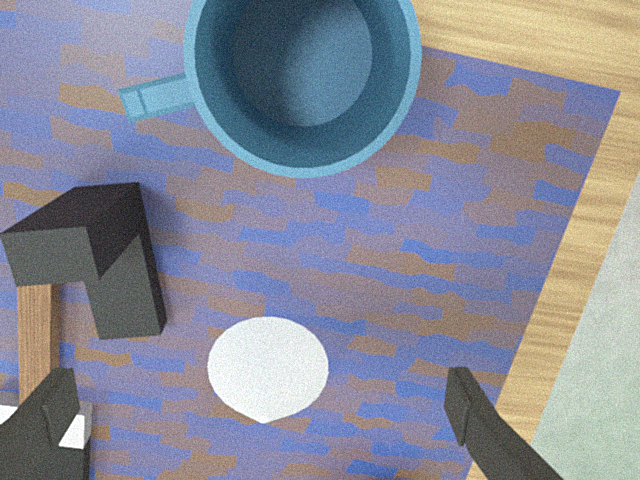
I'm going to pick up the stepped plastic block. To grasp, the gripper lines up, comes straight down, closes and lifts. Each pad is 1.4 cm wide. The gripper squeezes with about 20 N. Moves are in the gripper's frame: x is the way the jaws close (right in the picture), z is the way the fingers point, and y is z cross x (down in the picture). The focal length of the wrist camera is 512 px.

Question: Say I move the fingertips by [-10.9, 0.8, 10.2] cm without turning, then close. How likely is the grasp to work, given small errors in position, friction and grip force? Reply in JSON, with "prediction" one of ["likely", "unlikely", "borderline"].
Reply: {"prediction": "borderline"}

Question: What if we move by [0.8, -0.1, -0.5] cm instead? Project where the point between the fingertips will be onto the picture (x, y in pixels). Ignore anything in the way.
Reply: [291, 396]

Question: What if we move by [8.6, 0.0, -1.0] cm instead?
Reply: [569, 408]
